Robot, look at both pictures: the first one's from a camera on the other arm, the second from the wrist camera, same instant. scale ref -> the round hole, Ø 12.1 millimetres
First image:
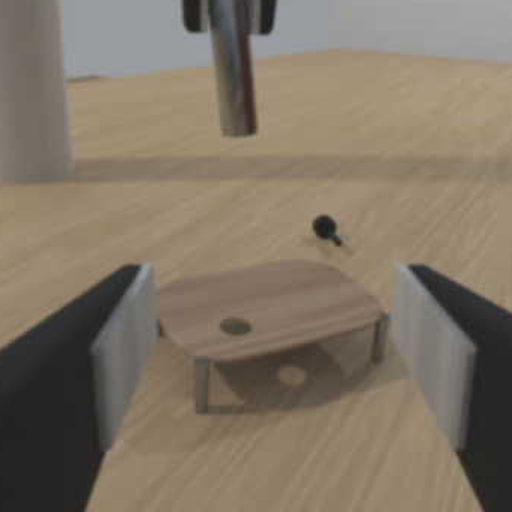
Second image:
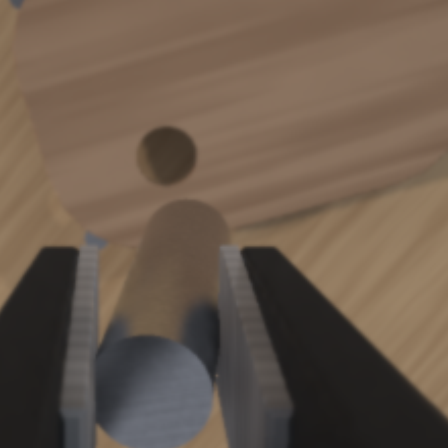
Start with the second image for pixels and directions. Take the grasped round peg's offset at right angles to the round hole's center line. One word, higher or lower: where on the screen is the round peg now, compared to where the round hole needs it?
higher
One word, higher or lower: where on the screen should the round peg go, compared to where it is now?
lower
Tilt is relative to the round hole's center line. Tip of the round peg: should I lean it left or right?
Left.
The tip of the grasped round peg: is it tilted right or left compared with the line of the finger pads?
right
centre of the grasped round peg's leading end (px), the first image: [240, 132]
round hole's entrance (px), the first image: [236, 326]
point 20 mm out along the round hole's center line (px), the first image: [237, 276]
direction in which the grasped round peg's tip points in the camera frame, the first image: [0.09, 0.90, 0.42]
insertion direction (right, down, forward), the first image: [-0.04, 0.92, 0.40]
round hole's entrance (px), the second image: [166, 156]
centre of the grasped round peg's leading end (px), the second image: [187, 241]
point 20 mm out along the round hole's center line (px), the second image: [171, 181]
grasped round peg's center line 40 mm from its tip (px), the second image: [157, 362]
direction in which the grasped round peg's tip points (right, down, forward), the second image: [0.13, -0.26, 0.96]
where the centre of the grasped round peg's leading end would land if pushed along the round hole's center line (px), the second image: [166, 135]
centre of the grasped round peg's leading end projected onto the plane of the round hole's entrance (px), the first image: [234, 320]
